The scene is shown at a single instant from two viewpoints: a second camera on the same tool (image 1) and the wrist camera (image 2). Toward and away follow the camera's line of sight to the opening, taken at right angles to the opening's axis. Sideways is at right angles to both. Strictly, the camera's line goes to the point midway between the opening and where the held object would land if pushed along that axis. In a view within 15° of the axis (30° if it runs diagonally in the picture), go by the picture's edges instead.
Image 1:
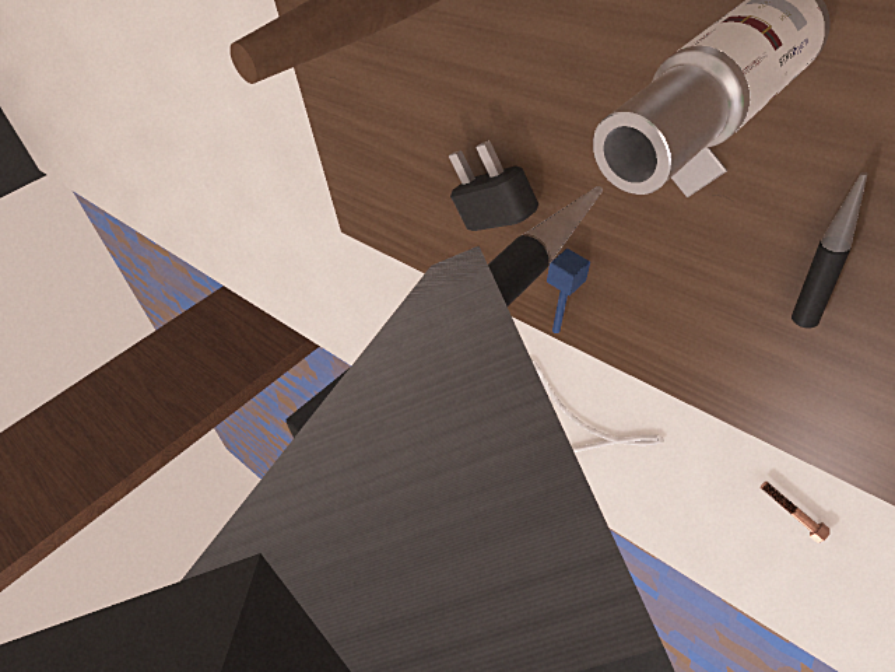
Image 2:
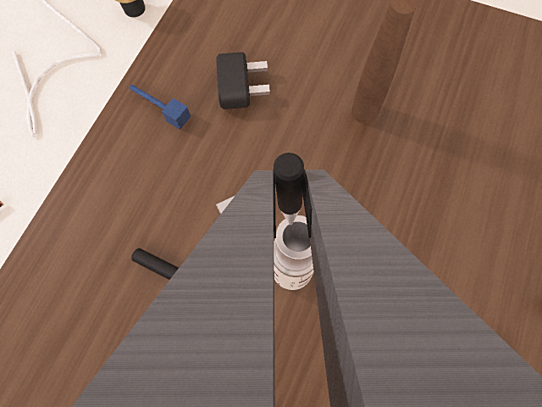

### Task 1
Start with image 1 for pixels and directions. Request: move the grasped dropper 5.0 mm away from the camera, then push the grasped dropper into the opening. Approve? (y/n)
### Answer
No. That move goes the wrong way. Tilt the grasped dropper's tail end 3° up in the image, pivoting on its leading end. Move the grasped dropper 5.0 mm toward the camera. Then push it straight in.
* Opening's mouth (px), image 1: (629, 155)
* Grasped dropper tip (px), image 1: (599, 189)
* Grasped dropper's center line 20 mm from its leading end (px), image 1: (553, 232)
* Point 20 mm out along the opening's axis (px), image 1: (583, 193)
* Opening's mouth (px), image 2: (298, 236)
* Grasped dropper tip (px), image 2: (290, 223)
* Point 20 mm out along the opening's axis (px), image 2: (300, 224)
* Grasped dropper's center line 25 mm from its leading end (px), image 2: (290, 205)
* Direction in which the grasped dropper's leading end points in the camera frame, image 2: [0.06, 0.32, 0.94]
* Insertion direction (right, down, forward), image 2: [0.01, 0.34, 0.94]
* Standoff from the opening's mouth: 10.1 mm
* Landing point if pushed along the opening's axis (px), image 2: (290, 229)
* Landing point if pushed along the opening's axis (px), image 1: (621, 170)
